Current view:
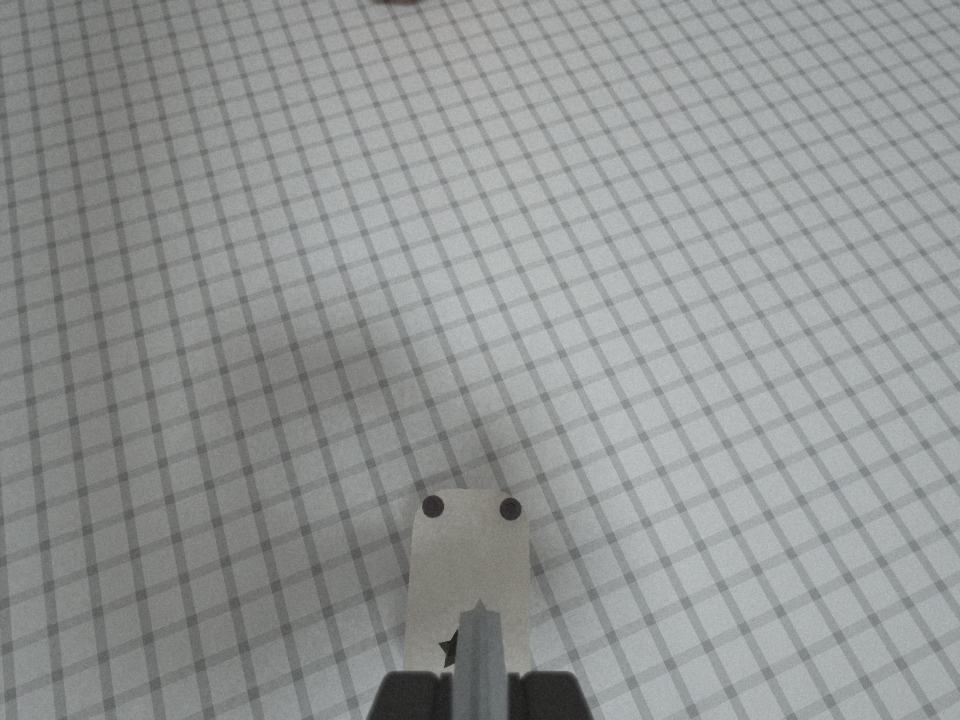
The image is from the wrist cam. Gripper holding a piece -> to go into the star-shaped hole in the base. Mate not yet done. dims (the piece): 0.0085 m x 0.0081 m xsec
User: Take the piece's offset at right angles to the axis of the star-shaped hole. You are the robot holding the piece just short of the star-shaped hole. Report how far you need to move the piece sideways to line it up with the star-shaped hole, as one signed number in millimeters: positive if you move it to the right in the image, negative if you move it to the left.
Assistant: -5.6 mm

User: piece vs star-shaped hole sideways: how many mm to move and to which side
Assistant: 5.6 mm, left

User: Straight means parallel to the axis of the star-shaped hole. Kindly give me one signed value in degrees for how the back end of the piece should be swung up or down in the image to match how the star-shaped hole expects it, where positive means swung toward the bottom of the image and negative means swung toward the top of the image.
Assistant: -17°

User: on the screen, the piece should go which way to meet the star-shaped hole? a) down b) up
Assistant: a

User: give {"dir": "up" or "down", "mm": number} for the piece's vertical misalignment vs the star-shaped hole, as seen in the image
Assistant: {"dir": "up", "mm": 8.6}

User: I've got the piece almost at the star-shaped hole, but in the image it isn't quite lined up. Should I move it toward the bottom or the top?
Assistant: bottom
